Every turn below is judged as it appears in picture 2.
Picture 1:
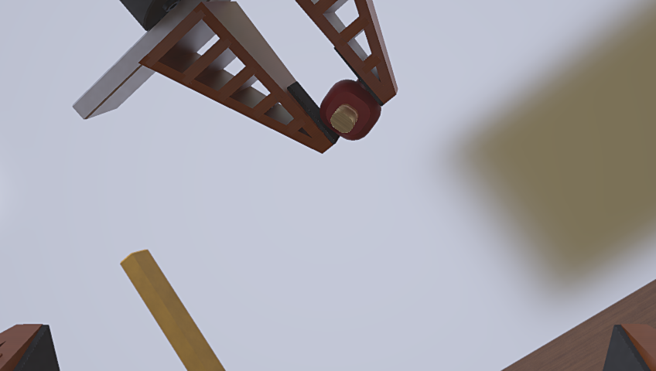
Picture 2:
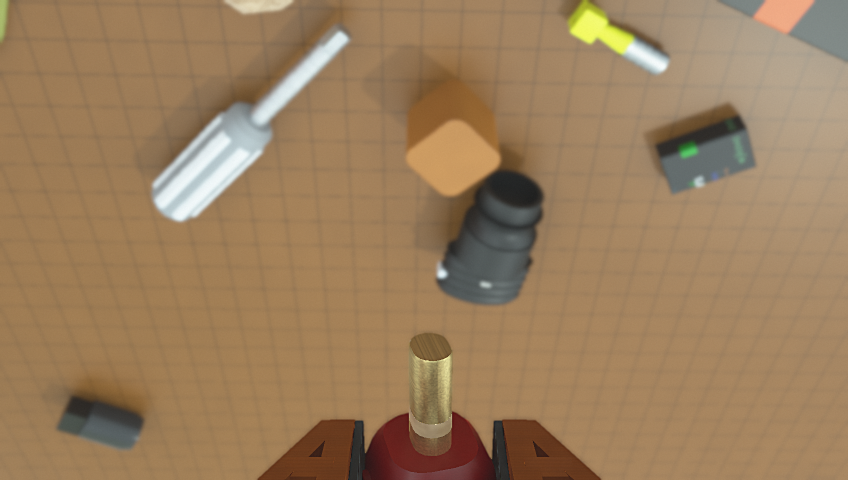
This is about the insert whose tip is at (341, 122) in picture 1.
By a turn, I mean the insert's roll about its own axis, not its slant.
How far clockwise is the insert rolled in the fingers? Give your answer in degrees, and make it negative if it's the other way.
-15
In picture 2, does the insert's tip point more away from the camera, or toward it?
Toward
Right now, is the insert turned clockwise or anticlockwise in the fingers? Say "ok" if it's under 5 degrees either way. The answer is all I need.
Anticlockwise
